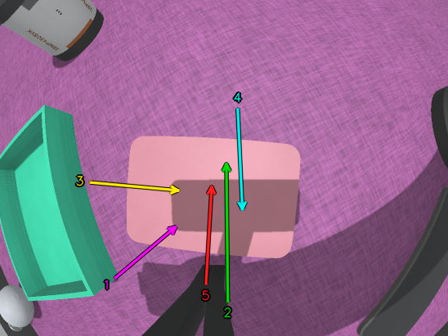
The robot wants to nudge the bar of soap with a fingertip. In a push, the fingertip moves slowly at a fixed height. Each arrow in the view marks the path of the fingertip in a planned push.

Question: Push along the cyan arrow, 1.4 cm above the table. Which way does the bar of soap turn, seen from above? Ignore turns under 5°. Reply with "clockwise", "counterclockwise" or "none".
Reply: clockwise
